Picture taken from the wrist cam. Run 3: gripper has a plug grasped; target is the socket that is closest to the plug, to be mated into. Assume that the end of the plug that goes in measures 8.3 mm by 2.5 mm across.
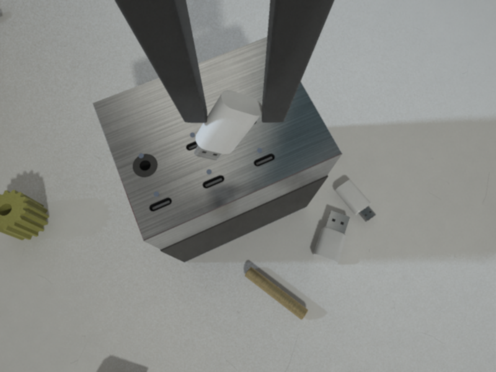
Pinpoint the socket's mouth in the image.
(213, 181)

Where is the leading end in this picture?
(205, 155)

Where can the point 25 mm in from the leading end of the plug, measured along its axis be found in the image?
(239, 107)

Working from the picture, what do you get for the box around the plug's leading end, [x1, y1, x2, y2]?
[193, 150, 217, 160]

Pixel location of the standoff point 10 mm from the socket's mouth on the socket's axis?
(210, 173)

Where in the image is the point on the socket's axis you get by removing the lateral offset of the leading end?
(207, 162)

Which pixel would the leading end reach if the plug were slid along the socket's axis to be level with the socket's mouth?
(211, 175)

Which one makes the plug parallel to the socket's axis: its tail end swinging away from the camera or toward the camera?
toward

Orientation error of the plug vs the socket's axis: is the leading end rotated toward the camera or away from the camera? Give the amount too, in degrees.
toward, 5°

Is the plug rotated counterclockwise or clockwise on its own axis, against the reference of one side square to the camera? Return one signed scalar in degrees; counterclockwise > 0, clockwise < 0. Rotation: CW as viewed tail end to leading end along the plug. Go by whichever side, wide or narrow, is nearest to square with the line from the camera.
28

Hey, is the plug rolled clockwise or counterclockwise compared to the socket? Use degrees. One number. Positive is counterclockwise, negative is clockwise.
-24

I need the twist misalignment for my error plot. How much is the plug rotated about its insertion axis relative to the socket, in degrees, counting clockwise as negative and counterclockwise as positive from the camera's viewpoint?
-24°

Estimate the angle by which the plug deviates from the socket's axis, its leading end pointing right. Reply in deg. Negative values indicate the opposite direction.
-30

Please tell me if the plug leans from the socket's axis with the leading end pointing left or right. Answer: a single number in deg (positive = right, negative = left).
-30

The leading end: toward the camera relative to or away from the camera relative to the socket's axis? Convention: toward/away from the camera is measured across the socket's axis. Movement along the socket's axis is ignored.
away

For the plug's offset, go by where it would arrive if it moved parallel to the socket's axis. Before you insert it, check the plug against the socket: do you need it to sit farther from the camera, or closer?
Closer
